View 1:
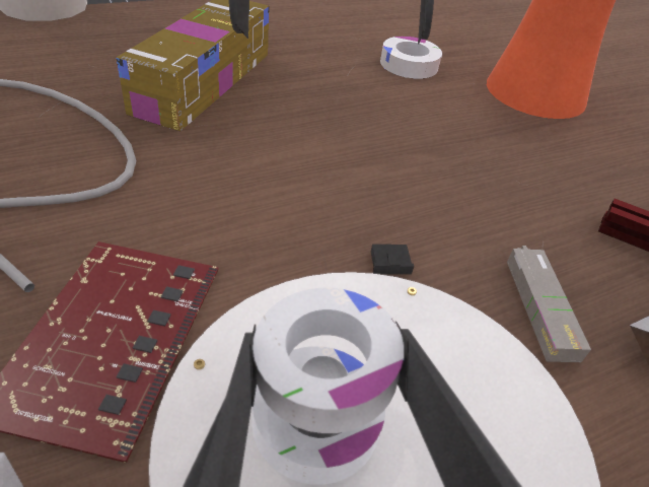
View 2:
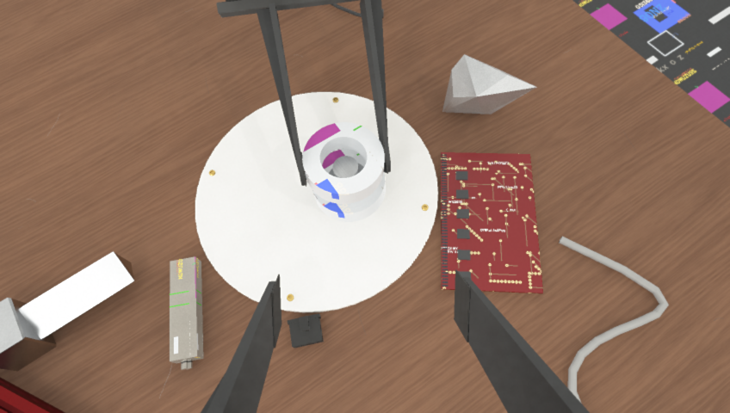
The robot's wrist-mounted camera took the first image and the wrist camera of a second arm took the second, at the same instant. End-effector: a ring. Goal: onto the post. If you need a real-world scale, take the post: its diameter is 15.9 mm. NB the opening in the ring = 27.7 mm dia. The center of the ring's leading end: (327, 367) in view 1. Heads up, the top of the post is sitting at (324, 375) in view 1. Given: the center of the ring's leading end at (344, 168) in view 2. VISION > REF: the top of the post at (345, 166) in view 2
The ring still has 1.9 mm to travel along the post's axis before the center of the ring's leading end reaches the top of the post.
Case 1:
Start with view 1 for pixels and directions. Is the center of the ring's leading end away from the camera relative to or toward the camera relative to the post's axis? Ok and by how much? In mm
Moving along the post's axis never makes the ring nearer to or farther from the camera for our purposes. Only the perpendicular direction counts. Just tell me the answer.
away, 2 mm

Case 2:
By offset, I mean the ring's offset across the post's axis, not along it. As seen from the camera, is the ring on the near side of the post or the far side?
far

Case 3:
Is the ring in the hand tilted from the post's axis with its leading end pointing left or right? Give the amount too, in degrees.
right, 4°
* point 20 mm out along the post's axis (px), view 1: (330, 340)
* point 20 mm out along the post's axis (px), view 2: (341, 149)
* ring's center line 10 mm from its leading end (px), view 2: (343, 160)
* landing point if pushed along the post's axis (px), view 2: (344, 169)
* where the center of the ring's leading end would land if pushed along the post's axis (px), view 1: (326, 370)
